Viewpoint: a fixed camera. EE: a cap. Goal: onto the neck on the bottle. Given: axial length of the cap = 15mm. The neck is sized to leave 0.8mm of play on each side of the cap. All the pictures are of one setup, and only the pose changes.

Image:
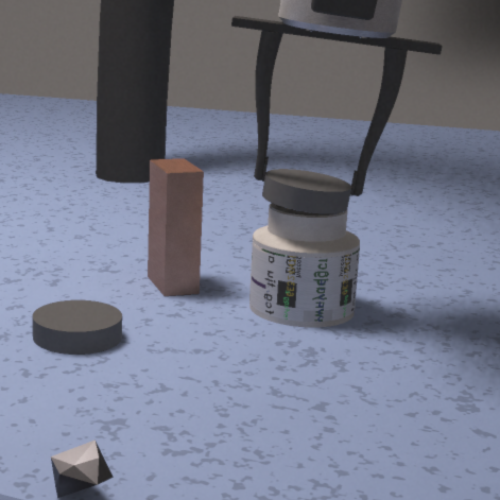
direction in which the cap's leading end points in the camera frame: [-0.12, 0.95, 0.29]

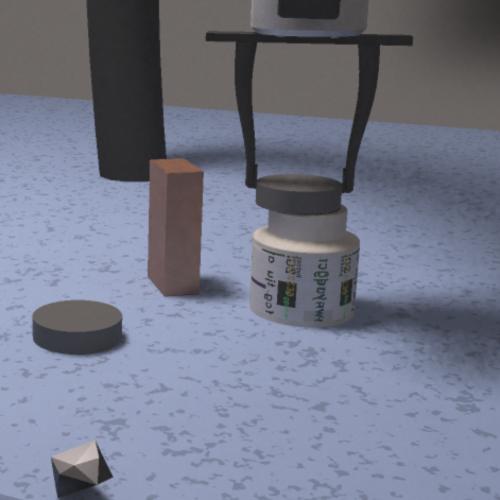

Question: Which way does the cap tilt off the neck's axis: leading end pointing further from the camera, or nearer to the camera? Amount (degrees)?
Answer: 1° nearer
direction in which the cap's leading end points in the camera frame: [-0.01, 0.97, 0.26]

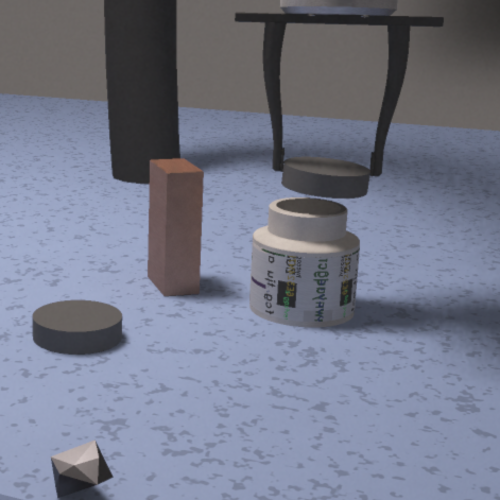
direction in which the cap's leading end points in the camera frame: [-0.07, 0.96, 0.29]

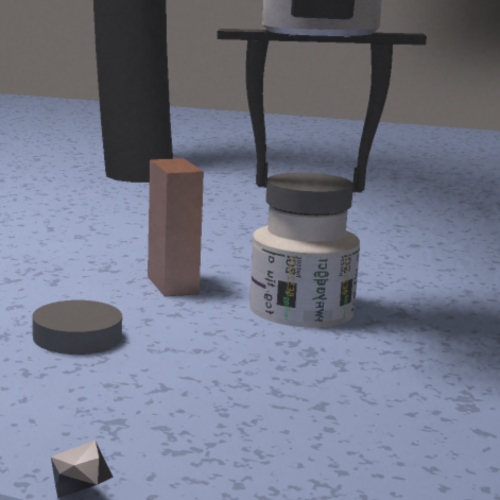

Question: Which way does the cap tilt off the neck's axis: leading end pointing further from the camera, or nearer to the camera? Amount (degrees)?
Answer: 0°
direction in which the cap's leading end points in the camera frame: [-0.01, 0.96, 0.28]

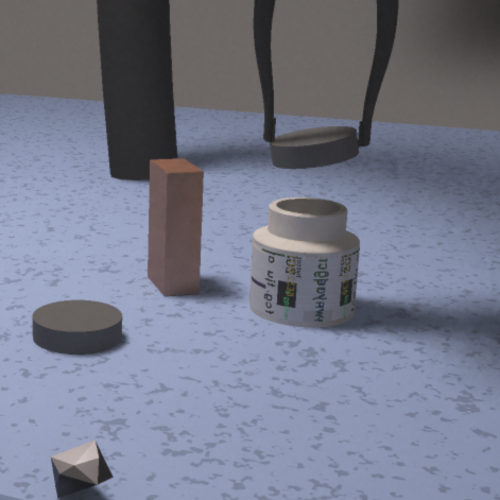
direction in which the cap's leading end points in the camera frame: [0.17, 0.95, 0.26]

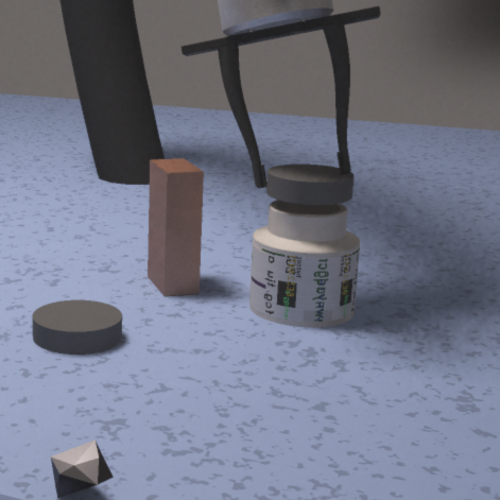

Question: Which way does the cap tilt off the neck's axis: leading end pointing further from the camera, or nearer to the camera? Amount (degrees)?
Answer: 0°
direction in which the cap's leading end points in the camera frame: [-0.01, 0.96, 0.28]

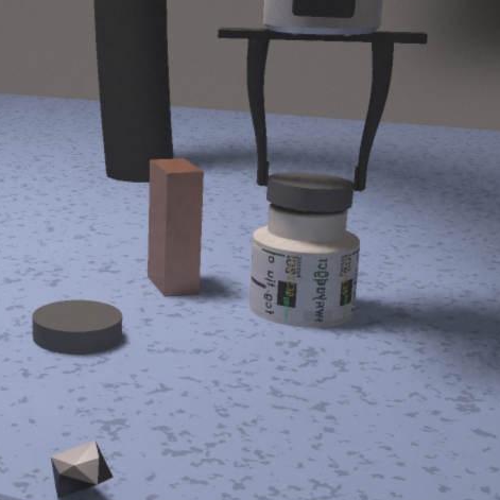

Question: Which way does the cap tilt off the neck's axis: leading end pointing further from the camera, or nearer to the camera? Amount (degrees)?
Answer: 2° nearer
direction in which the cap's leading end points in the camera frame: [-0.05, 0.97, 0.25]

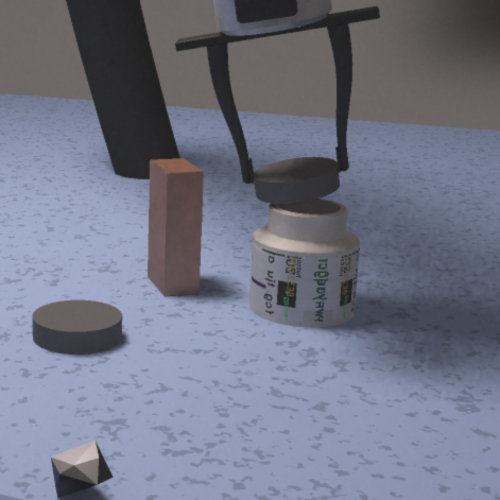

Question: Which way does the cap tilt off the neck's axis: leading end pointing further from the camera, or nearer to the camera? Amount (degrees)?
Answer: 4° further
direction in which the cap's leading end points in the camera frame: [0.19, 0.93, 0.31]
